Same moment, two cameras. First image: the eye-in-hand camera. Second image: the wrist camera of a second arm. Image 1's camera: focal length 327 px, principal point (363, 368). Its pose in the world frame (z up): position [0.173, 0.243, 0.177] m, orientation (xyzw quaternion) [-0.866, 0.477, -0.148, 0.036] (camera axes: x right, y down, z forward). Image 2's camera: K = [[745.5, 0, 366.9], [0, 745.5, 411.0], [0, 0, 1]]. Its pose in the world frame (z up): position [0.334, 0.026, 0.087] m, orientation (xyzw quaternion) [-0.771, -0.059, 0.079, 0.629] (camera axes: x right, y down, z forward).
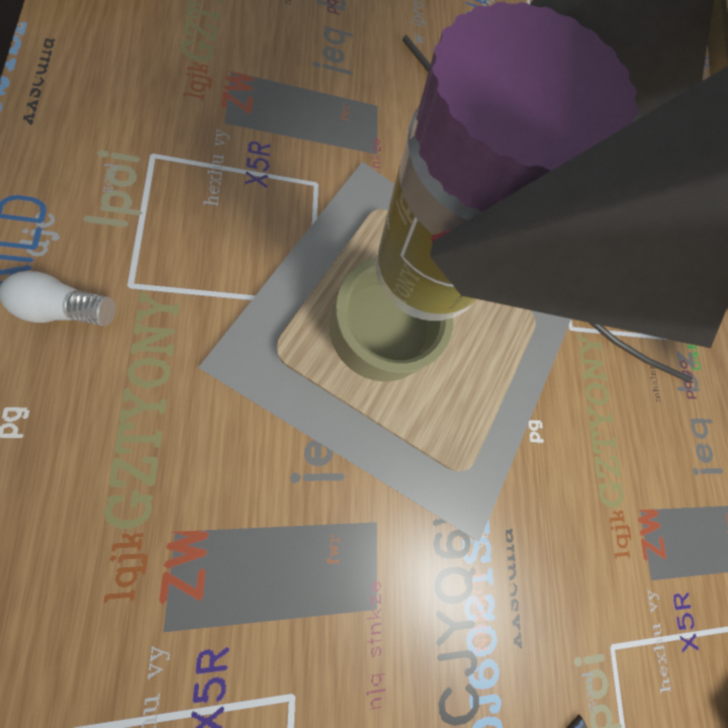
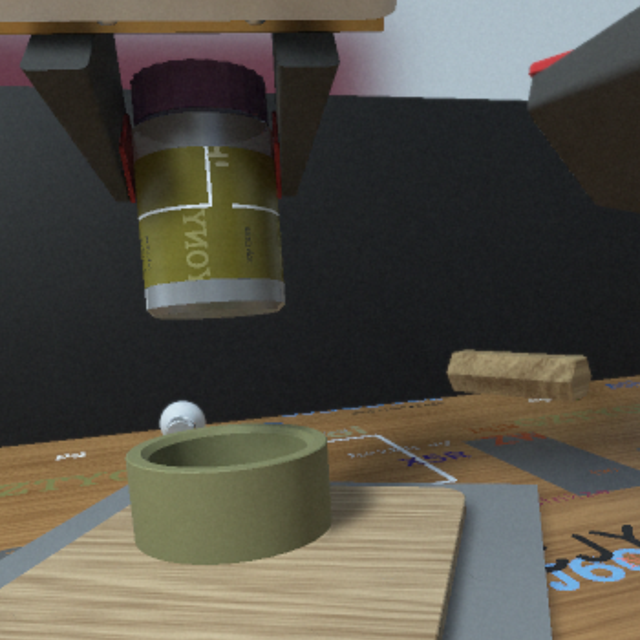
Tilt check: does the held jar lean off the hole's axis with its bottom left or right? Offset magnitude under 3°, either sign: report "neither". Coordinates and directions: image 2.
neither
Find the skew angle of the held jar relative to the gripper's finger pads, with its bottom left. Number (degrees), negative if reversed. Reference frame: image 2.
-0.6
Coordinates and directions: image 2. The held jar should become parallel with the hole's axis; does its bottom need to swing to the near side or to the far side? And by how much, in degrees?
Far side, 7.0°
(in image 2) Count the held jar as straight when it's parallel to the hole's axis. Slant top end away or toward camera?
toward
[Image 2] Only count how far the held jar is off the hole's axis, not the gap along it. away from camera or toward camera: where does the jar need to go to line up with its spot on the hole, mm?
toward camera, 1.2 mm
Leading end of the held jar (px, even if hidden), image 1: (428, 271)
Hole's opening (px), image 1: (397, 311)
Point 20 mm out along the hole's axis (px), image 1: (412, 294)
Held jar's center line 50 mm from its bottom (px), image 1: (494, 155)
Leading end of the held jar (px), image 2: (217, 314)
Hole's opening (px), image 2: (228, 444)
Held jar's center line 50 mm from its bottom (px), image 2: (203, 139)
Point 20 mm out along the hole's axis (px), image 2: (223, 378)
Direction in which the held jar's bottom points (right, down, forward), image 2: [0.07, 0.99, 0.08]
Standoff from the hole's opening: 39.0 mm
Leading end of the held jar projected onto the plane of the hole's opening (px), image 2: (228, 443)
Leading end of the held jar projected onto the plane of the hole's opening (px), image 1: (395, 311)
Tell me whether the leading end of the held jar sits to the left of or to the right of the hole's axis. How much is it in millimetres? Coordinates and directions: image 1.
Left, 1.1 mm
